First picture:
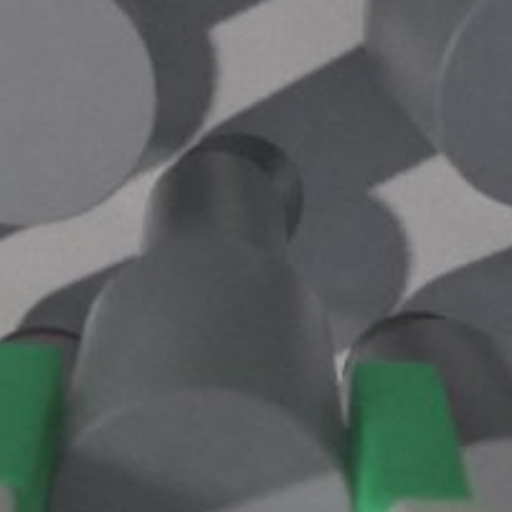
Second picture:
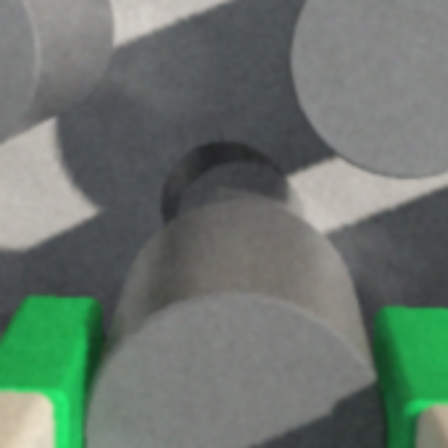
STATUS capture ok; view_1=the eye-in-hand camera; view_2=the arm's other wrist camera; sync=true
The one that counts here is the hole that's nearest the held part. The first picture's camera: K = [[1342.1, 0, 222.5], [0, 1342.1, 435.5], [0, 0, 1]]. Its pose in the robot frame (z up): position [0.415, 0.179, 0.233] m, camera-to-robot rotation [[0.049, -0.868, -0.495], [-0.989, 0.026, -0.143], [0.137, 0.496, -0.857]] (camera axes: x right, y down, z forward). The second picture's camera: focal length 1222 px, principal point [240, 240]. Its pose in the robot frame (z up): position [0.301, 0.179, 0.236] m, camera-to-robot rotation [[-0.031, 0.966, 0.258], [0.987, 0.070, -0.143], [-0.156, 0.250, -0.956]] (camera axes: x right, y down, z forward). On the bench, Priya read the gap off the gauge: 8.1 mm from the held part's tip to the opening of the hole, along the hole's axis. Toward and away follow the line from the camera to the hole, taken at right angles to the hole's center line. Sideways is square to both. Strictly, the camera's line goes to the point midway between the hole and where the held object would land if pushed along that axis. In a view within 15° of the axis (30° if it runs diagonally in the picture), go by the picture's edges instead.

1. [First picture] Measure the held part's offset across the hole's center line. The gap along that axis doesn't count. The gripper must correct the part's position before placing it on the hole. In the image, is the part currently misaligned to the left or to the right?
To the left

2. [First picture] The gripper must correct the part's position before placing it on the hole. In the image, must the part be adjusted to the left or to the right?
To the right

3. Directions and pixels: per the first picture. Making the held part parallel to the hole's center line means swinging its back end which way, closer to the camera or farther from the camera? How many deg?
farther, 4°

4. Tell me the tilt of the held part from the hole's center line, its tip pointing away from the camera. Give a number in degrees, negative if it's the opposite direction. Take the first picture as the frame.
4

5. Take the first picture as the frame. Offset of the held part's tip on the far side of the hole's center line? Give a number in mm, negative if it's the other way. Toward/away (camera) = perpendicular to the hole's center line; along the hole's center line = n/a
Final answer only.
-2

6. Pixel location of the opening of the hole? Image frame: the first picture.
[232, 204]

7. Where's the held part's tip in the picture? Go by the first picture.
[214, 220]

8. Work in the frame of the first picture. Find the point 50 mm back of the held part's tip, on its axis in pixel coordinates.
[206, 382]

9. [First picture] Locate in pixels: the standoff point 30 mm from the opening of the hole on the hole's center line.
[266, 286]

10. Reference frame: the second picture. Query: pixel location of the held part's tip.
[241, 224]

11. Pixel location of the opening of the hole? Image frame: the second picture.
[226, 207]

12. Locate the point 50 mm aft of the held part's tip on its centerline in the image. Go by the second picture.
[238, 334]

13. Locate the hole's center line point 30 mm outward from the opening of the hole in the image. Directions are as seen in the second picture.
[189, 256]

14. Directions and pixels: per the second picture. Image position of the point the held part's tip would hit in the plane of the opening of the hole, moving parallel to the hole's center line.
[249, 212]

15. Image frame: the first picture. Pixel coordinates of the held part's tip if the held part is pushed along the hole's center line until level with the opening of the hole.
[206, 200]
